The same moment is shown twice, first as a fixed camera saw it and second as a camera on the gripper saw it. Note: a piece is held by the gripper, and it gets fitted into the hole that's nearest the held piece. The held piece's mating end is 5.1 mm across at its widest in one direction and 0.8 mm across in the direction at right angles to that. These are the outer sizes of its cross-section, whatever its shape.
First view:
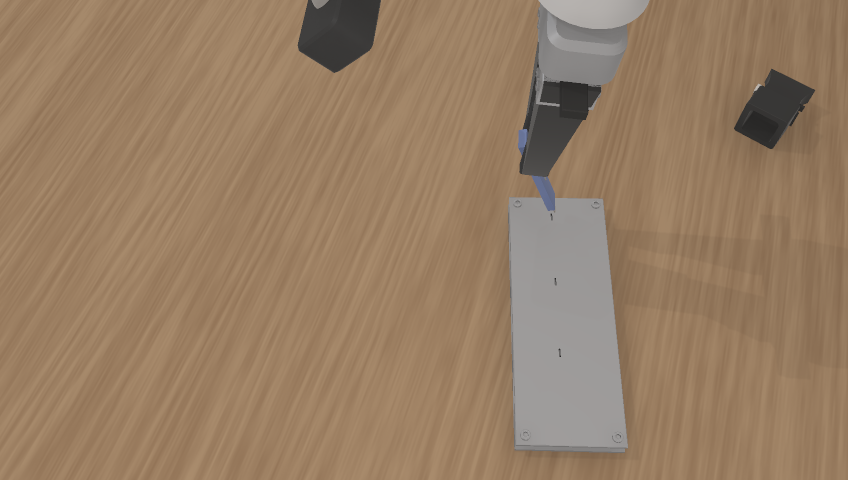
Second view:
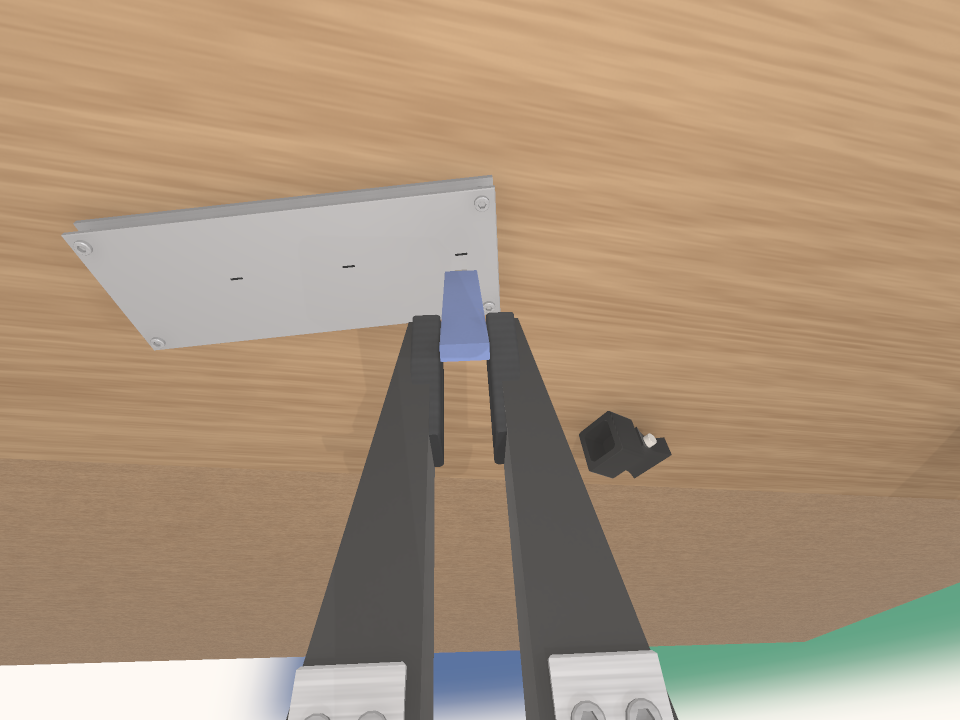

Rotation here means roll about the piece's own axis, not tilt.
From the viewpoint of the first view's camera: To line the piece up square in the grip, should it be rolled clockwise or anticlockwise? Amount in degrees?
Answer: 0 degrees
